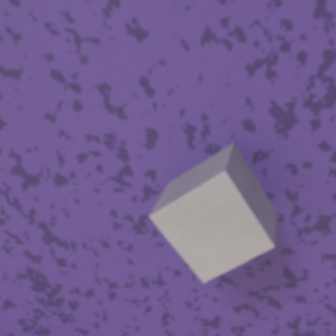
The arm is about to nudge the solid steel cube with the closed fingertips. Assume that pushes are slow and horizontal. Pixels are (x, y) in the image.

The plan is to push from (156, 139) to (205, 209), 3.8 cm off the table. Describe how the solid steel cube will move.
It slides along with almost no turn.
